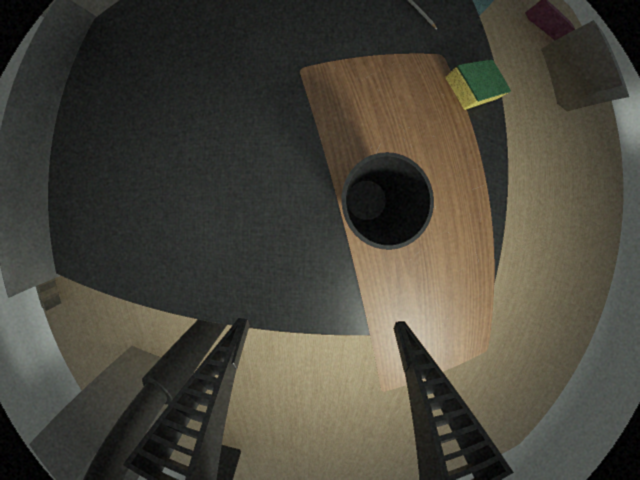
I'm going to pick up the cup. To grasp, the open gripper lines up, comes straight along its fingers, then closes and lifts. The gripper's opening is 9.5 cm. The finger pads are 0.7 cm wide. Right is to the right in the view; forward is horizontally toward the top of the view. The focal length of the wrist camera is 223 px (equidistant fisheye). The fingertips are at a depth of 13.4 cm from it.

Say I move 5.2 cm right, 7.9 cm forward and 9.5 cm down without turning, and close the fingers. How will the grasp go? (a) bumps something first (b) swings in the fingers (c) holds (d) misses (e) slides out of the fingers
c

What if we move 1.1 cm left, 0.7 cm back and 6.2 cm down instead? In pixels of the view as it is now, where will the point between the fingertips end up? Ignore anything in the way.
(309, 295)

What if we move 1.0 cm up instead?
(321, 335)
